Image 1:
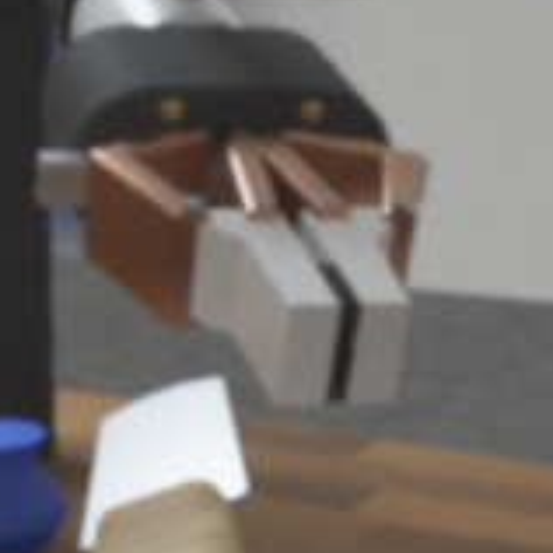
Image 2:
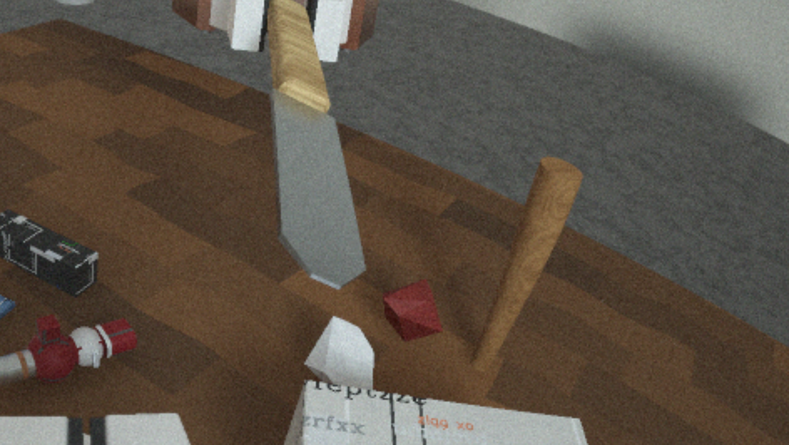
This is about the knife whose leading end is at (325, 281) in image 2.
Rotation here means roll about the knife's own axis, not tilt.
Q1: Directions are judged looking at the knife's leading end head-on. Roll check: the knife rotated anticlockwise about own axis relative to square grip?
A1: no
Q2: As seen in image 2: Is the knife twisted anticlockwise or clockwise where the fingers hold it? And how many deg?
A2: clockwise, 19°
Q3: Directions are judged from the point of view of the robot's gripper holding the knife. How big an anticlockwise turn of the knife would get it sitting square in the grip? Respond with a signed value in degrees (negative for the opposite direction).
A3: -19
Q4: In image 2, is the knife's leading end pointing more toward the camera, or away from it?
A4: toward
